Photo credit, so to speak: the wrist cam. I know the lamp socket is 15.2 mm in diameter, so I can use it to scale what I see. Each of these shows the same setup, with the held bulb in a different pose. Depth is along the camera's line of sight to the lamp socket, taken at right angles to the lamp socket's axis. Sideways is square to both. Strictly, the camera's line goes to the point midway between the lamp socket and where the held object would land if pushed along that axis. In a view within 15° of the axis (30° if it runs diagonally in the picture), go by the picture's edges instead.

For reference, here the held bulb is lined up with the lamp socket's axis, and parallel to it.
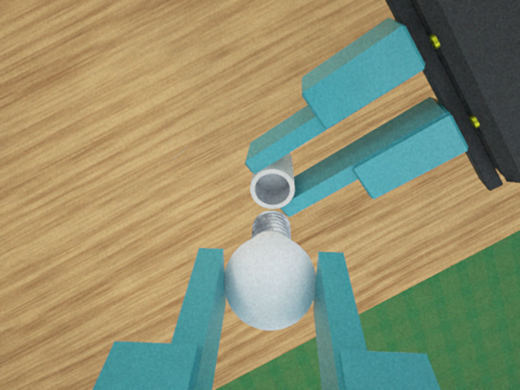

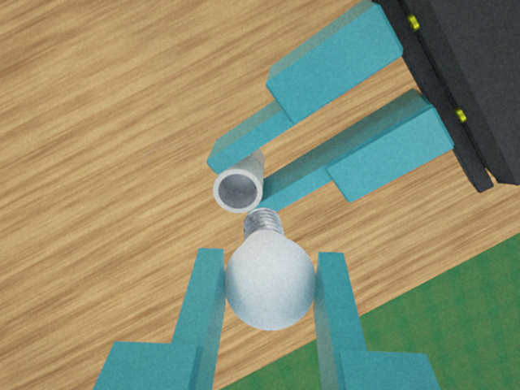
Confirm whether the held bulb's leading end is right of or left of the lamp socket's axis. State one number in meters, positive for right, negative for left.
+0.0104
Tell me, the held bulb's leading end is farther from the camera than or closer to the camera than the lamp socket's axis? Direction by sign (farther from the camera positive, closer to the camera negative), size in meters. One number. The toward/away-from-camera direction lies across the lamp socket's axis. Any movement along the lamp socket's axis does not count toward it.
+0.0046
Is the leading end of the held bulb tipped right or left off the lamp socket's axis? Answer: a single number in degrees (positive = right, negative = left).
-7
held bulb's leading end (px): (262, 222)
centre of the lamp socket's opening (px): (237, 191)
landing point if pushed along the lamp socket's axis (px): (263, 205)
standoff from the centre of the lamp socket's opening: 0.0126 m

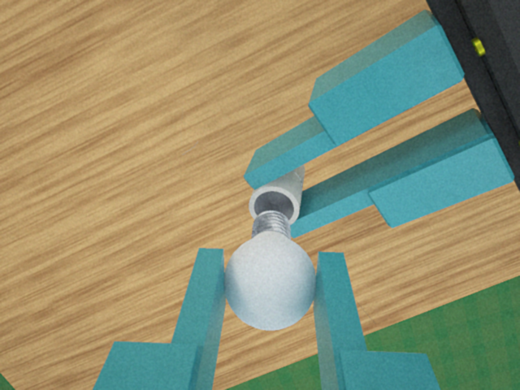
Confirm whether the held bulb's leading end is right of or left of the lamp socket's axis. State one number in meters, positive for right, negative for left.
+0.0006
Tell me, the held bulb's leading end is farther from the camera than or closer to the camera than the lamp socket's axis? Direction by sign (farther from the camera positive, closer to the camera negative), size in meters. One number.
+0.0031
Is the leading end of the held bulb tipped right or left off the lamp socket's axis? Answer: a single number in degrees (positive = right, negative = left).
-6
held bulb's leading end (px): (271, 225)
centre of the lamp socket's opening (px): (273, 208)
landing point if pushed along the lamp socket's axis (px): (273, 215)
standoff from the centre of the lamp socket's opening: 0.0067 m

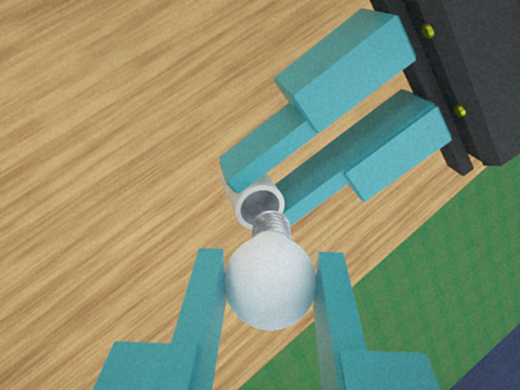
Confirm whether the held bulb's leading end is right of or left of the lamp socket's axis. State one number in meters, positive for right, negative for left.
+0.0003
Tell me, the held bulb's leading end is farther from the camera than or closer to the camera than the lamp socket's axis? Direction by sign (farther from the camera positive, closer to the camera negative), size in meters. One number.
+0.0043
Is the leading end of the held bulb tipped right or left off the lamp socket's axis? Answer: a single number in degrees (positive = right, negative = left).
+16
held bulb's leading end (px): (271, 225)
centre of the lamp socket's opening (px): (260, 208)
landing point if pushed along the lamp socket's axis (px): (265, 215)
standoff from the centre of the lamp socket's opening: 0.0072 m

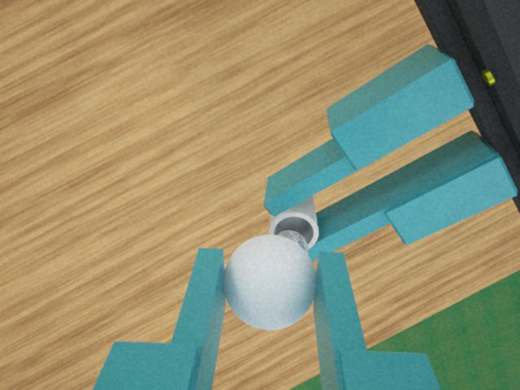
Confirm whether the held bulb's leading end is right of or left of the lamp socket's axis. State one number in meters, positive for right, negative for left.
-0.0016
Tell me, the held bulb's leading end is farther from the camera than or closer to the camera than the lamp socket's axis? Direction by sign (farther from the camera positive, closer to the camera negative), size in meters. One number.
+0.0009
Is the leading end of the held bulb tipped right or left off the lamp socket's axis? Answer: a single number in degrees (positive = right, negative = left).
+12
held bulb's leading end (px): (290, 247)
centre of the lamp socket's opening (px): (293, 233)
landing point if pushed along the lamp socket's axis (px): (289, 235)
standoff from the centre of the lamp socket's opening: 0.0078 m

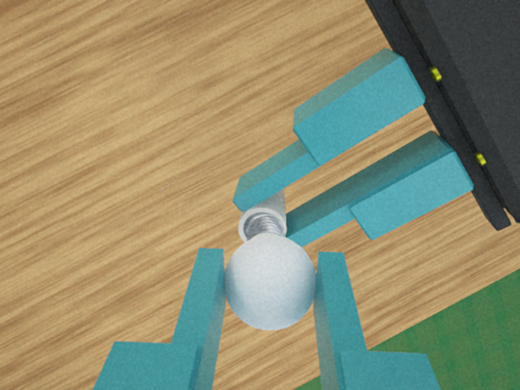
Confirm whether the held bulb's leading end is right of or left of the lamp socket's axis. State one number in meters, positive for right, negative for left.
+0.0011
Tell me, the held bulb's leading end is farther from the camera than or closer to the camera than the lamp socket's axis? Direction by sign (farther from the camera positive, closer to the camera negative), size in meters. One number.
-0.0056
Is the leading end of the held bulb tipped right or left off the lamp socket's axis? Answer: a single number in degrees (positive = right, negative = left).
-4
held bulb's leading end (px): (265, 229)
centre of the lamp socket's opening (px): (262, 229)
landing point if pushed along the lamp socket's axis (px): (265, 216)
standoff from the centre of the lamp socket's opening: 0.0101 m

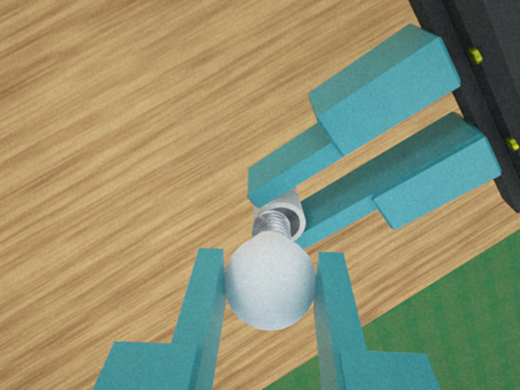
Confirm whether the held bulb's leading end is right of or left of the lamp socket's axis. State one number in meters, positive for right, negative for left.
-0.0031
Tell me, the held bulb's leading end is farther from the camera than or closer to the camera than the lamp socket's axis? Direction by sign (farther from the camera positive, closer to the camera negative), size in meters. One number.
-0.0013
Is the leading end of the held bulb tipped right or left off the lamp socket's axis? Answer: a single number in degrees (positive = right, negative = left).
+5
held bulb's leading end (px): (271, 225)
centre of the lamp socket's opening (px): (279, 224)
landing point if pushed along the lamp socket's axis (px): (271, 223)
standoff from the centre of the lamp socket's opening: 0.0017 m

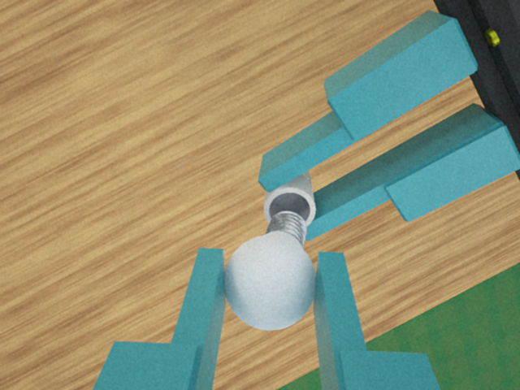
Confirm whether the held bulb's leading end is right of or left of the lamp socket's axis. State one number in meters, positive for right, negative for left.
-0.0006
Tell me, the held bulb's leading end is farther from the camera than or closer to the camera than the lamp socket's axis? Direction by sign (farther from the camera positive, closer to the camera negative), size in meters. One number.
+0.0038
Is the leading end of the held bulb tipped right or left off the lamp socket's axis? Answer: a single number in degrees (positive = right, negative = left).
+12
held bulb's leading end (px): (288, 226)
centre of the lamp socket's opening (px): (289, 210)
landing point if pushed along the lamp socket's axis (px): (288, 219)
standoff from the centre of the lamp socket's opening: 0.0049 m
